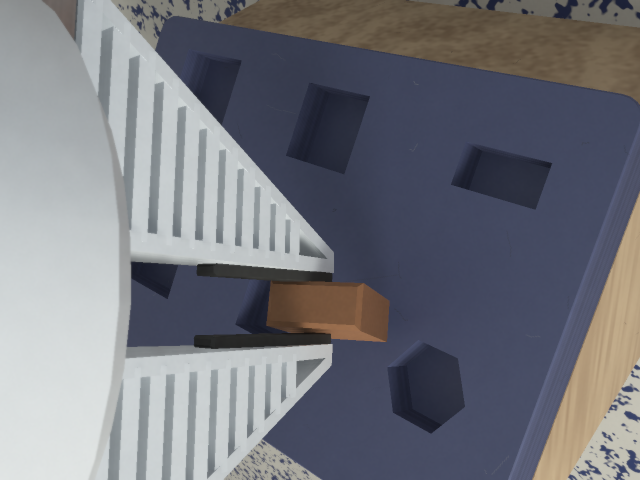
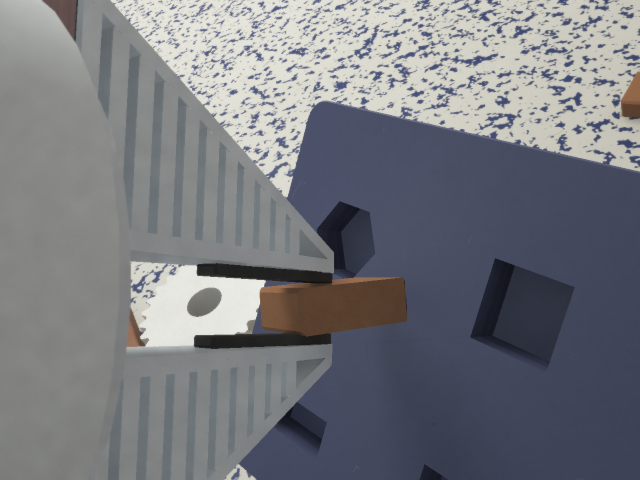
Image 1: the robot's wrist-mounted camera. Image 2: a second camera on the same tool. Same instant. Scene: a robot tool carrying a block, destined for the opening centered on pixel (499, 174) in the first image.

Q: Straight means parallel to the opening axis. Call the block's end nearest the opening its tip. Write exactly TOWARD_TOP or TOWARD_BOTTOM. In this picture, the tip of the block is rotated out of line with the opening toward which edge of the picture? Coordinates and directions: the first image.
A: TOWARD_BOTTOM
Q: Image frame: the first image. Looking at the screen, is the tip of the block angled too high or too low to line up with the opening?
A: Too low
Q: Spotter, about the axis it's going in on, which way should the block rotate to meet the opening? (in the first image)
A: Clockwise
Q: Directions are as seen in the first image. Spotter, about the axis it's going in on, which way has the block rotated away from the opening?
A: Counterclockwise
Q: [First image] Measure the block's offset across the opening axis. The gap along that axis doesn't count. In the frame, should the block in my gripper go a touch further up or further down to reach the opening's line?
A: up
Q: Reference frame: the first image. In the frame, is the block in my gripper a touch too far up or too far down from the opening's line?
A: down
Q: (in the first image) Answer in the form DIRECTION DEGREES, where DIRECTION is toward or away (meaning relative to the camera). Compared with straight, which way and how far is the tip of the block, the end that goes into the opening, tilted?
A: away 16
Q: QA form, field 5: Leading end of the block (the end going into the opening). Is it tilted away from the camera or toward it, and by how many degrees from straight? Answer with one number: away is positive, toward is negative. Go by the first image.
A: 16°
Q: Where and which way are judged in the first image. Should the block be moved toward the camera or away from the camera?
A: toward the camera
